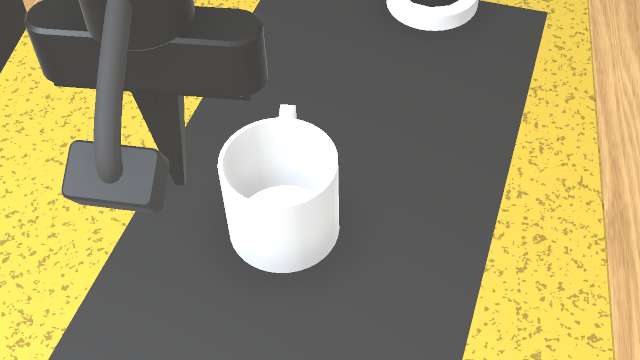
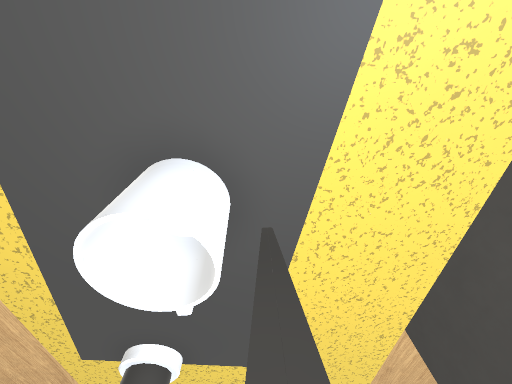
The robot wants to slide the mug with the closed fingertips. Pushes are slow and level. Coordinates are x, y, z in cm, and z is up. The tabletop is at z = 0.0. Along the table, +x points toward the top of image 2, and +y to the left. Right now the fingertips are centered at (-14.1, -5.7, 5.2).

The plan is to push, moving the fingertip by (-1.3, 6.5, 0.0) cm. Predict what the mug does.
It slides along with almost no turn.

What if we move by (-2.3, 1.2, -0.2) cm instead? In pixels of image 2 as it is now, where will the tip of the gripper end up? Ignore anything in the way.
(250, 251)

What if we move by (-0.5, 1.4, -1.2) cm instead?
(247, 224)

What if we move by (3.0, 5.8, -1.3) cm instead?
(183, 184)

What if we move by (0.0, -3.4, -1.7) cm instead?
(307, 214)

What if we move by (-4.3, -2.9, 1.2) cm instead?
(304, 281)

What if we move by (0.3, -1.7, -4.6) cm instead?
(282, 192)
